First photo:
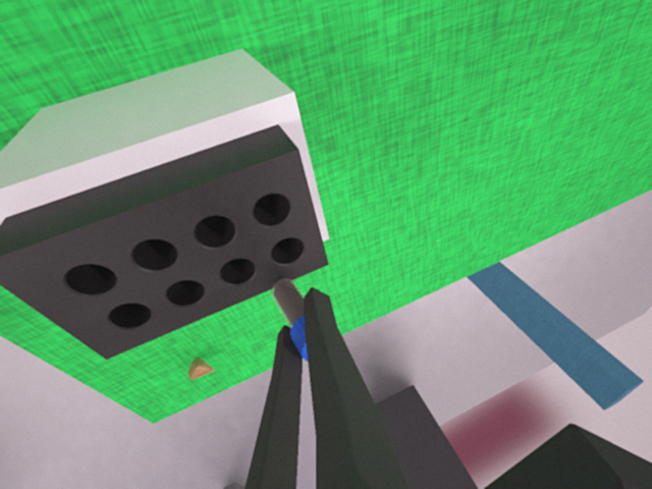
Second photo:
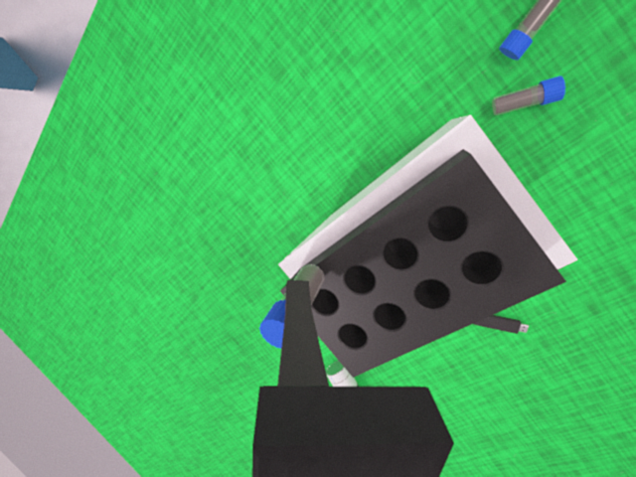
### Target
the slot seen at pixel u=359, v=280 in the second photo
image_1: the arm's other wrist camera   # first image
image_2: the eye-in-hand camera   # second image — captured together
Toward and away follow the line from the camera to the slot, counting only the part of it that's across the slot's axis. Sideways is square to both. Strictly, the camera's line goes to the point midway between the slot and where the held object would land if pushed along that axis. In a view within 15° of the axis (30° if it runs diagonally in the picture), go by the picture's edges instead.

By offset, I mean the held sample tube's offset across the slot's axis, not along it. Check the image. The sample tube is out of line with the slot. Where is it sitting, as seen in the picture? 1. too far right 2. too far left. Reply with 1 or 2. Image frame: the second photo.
2
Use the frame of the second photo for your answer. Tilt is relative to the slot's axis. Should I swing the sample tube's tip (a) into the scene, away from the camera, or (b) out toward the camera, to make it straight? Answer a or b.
a
